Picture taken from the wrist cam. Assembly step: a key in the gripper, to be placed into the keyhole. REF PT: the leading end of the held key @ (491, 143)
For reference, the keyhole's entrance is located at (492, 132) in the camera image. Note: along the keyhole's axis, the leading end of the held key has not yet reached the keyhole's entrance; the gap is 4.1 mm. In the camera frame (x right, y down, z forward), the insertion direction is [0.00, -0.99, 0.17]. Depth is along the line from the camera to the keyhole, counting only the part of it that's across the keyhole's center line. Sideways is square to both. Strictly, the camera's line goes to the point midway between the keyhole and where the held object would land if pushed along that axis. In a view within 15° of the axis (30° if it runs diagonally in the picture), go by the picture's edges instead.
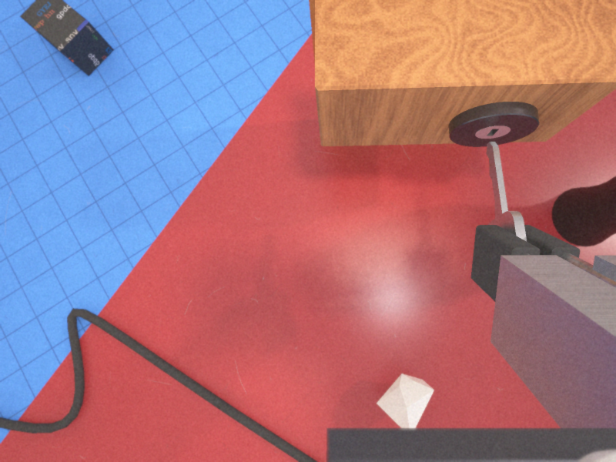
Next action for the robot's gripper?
Swing the key's rear end 3° to the left and 5° away from the viewer, pivoting on its tip. Roll it 3° anticlockwise, as seen from its rear end. Move the key 0.8 mm to the right. Then guide it straight in.
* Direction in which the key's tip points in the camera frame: [-0.02, -0.96, 0.26]
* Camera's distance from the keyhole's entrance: 17.4 cm
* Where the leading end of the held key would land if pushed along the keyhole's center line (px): (490, 132)
